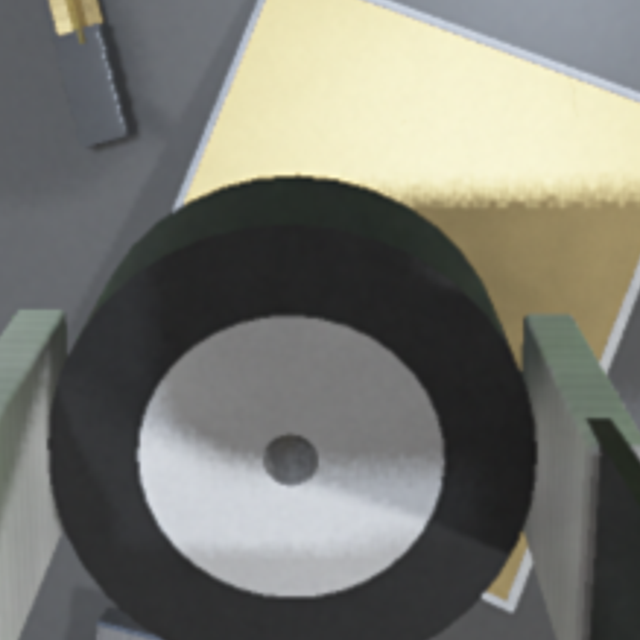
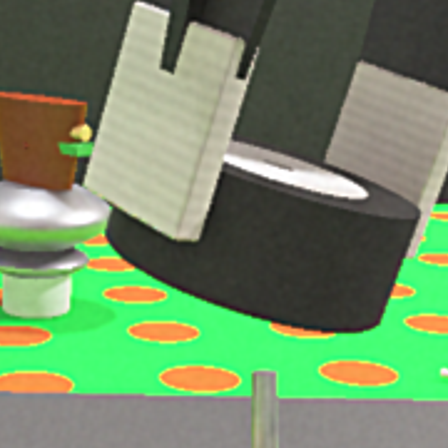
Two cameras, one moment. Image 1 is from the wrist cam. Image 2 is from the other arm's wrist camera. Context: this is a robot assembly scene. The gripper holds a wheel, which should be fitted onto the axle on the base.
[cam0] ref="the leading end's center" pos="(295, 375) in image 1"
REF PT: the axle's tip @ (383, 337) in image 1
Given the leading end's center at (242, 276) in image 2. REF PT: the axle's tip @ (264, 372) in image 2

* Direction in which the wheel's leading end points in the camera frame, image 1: [0.03, -0.20, 0.98]
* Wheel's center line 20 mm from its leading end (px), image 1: (291, 452)
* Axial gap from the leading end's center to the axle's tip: 0.0202 m
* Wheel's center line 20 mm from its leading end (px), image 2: (276, 175)
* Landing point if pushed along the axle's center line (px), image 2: (241, 382)

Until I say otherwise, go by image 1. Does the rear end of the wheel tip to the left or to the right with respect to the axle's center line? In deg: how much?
Right, 7.1°

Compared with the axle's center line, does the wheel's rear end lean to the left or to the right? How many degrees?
Right, 7.1°

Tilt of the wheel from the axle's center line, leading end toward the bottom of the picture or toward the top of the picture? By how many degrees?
Up, 17.1°

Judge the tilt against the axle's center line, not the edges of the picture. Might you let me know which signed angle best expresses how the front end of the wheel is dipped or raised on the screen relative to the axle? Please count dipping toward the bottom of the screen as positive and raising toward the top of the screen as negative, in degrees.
-17.1°
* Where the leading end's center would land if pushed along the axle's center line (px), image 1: (316, 357)

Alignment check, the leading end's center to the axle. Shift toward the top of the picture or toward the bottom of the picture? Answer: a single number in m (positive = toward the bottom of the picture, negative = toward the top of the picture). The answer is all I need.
-0.0030

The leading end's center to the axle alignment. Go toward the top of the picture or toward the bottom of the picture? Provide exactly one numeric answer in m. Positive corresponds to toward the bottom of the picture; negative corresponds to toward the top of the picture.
-0.0030
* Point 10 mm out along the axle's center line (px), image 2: (265, 322)

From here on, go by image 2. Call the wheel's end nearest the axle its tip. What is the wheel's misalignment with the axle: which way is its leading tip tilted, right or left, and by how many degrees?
Left, 17.4 degrees

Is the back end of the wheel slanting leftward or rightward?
It slants rightward.
